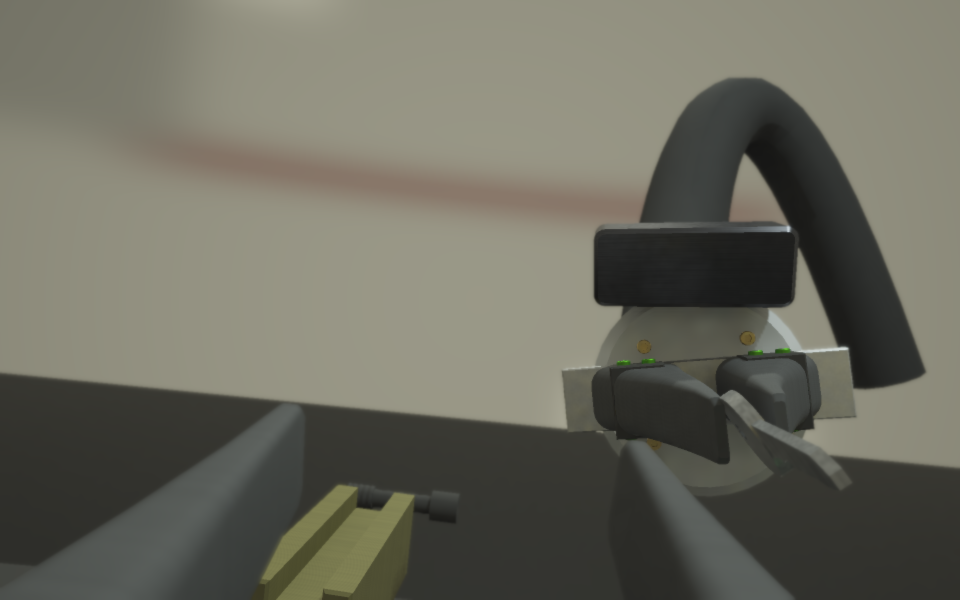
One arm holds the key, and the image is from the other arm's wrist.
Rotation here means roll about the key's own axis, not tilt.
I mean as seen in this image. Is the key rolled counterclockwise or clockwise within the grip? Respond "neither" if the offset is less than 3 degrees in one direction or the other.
counterclockwise

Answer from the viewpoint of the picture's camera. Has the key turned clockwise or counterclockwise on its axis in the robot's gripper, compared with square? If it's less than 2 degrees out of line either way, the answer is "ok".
counterclockwise
